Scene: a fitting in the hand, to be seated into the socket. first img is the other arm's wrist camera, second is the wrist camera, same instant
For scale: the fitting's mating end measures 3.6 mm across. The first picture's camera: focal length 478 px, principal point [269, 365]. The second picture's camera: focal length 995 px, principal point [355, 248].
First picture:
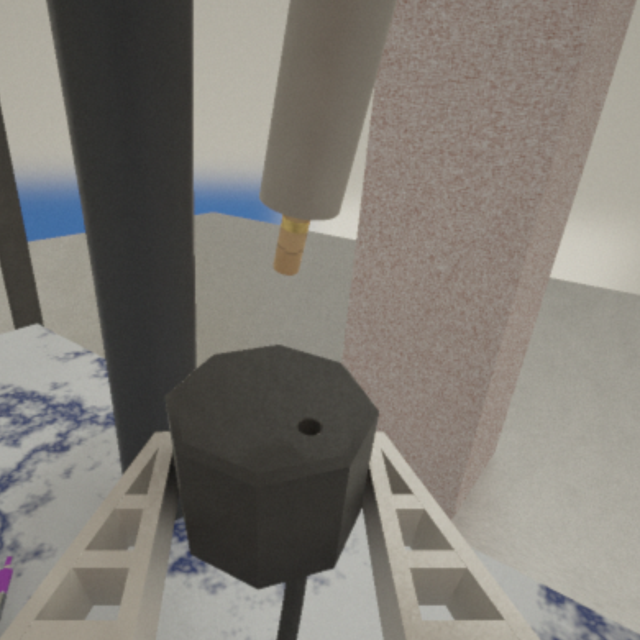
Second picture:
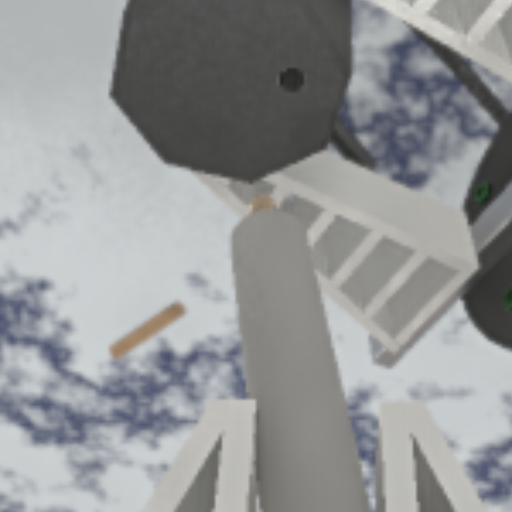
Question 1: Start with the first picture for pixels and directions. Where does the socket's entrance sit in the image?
[309, 426]

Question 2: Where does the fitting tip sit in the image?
[285, 269]

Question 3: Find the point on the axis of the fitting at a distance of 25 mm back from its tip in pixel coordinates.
[332, 51]

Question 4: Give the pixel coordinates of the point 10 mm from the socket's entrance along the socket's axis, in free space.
[313, 377]

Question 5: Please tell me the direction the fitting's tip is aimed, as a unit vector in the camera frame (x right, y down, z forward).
[-0.17, 0.76, 0.63]

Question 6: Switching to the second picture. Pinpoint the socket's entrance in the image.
[292, 80]

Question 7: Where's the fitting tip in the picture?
[262, 205]

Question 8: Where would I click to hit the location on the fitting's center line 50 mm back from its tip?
[309, 475]

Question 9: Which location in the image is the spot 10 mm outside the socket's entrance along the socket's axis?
[289, 114]

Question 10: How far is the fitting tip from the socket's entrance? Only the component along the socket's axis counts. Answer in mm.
28 mm

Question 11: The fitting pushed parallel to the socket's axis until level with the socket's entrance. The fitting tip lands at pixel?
[272, 100]

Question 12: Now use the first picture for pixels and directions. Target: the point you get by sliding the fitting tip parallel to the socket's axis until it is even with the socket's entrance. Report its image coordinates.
[280, 423]

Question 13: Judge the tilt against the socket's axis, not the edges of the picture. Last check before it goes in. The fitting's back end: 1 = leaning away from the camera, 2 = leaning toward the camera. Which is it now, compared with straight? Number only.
2

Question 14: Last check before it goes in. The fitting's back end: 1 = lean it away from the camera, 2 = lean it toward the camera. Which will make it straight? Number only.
1

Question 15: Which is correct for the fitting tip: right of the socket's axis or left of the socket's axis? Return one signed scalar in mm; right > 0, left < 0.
-5

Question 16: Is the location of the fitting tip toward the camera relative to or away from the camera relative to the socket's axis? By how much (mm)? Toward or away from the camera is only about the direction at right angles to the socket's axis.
0 mm

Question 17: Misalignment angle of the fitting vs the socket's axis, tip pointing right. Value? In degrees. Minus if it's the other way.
-9

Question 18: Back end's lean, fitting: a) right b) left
a

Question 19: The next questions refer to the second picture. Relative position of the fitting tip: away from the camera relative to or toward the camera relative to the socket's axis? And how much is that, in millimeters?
away, 4 mm

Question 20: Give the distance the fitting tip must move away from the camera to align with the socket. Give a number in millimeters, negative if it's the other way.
-4

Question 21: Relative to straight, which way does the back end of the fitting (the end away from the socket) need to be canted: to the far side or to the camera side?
Far side

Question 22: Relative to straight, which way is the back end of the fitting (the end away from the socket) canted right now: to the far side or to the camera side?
Camera side

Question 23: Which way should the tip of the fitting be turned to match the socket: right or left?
Right

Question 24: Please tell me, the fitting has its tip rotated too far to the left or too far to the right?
Too far to the left.
